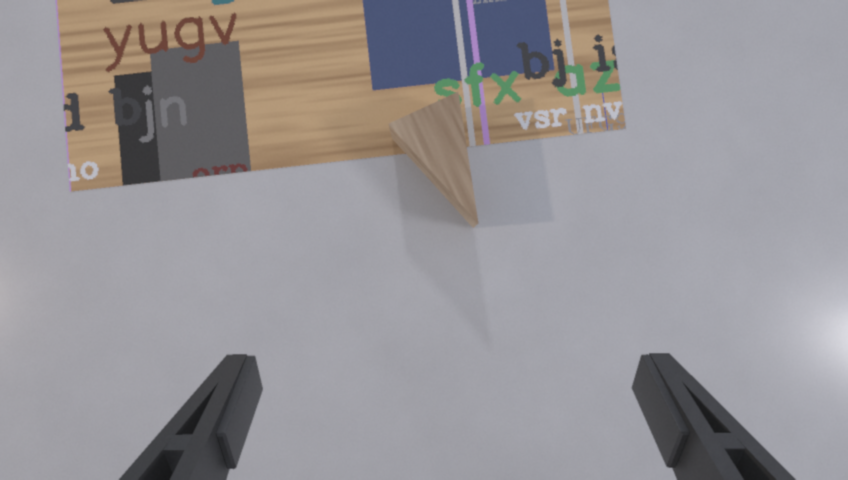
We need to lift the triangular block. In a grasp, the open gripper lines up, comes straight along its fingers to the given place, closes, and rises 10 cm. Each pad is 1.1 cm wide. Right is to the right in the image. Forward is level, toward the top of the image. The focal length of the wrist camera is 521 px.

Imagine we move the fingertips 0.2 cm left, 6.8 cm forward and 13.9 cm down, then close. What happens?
It's held firmly, and lifts cleanly.

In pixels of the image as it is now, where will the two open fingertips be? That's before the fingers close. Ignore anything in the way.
(343, 185) and (519, 185)

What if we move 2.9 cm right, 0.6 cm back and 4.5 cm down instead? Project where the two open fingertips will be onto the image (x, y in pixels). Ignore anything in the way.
(393, 364) and (671, 363)

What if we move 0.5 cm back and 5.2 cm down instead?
(307, 358) and (574, 357)
